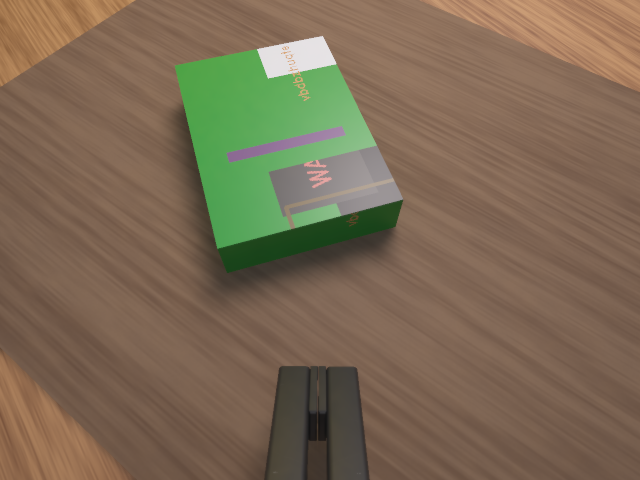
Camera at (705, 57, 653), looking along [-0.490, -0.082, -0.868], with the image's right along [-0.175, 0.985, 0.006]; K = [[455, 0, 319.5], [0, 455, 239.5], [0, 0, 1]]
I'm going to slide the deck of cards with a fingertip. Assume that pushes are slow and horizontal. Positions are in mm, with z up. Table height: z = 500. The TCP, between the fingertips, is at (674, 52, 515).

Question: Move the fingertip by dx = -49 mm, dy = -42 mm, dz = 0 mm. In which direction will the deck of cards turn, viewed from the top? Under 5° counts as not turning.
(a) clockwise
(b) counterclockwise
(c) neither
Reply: a

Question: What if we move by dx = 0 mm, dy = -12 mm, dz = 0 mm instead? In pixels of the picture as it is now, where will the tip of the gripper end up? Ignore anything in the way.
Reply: (279, 372)

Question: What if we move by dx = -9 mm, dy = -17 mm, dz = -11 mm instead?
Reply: (271, 349)
